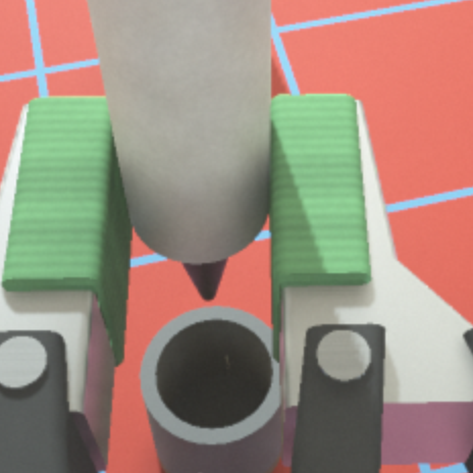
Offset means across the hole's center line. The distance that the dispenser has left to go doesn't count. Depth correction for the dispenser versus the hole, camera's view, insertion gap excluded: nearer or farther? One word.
nearer
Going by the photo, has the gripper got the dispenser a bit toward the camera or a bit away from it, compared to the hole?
A bit away from the camera, 1 mm.
